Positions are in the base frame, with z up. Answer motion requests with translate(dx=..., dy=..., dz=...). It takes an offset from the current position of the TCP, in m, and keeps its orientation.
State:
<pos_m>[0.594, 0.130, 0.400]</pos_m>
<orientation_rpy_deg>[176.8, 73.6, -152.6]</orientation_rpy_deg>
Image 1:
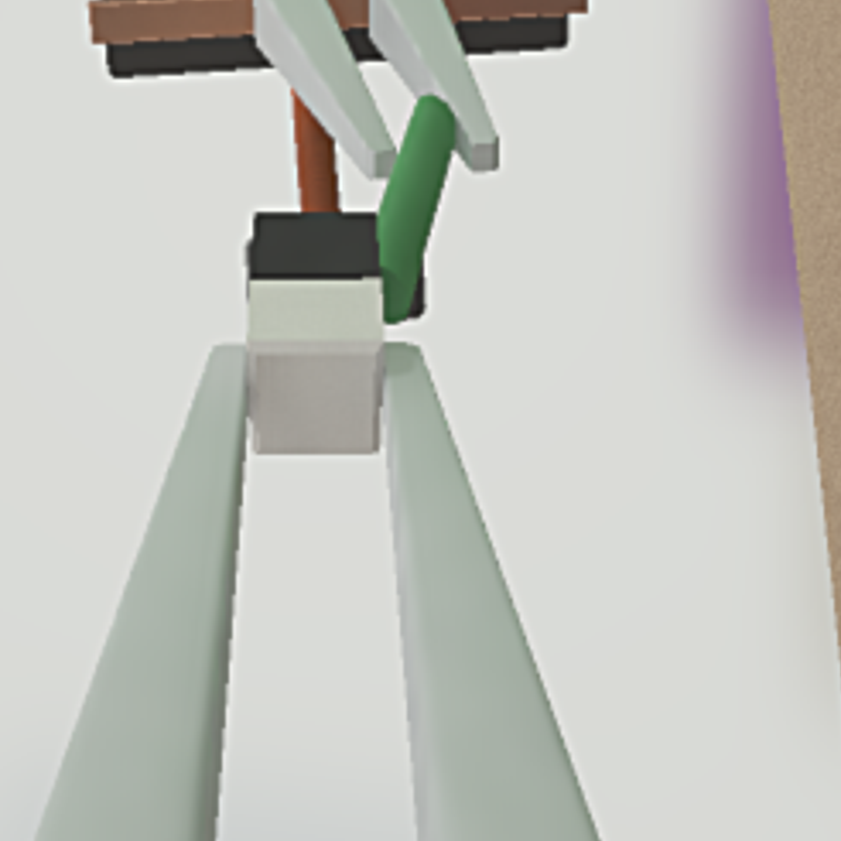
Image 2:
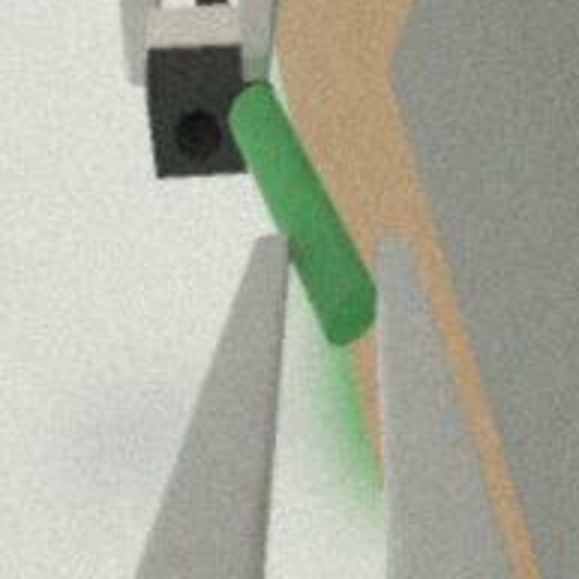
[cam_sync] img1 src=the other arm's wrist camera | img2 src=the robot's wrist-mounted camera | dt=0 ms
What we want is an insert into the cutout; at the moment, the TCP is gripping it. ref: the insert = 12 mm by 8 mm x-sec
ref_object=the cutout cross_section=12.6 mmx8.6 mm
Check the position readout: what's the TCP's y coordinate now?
0.130
